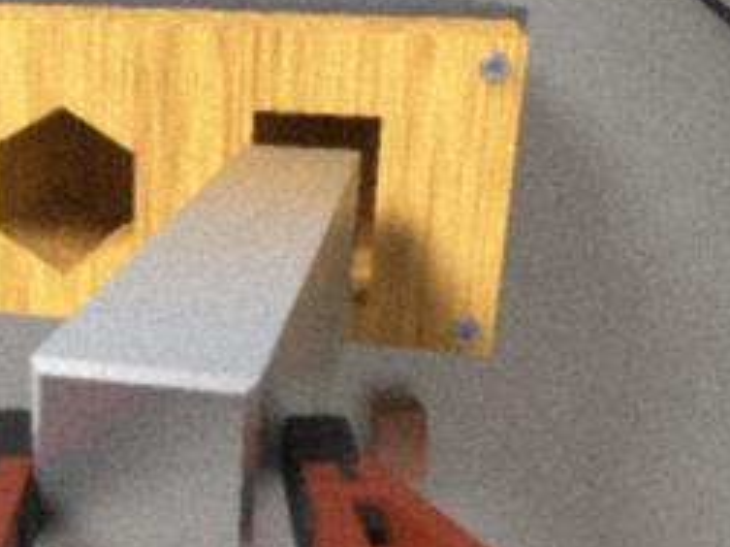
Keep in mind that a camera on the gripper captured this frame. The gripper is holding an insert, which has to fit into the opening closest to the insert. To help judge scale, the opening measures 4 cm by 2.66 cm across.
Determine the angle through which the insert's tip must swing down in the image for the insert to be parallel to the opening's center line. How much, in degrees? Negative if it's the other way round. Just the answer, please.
0
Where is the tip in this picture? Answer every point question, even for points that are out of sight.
(297, 237)
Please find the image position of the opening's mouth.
(311, 209)
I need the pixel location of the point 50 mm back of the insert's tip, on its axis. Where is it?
(258, 312)
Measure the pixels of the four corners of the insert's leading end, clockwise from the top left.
(251, 150), (354, 156), (342, 322), (244, 313)
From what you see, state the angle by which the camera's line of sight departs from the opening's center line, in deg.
14°
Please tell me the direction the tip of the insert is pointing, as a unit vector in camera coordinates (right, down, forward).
[0.23, -0.33, 0.92]
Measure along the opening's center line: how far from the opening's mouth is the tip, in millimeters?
Hard to tell from nearly end-on: probably 14 to 40 mm. A side view would help.
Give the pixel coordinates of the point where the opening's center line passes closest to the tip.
(300, 229)
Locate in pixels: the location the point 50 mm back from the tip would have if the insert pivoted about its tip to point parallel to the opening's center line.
(258, 312)
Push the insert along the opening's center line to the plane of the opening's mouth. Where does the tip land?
(308, 216)
